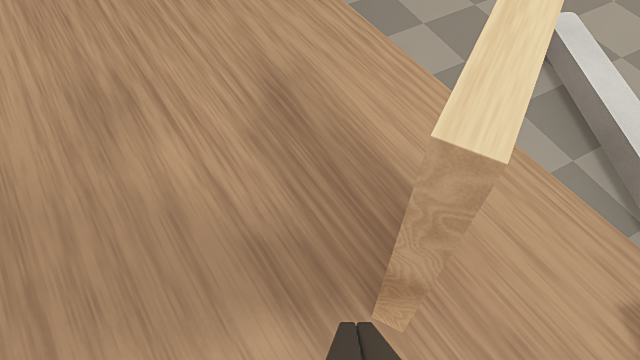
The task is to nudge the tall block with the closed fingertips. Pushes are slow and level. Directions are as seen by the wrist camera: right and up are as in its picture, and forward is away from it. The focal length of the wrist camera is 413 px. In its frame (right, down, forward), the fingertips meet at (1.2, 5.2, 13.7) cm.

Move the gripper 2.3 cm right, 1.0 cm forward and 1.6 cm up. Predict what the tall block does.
It slides, and turns counterclockwise by about 10° (seen from above).
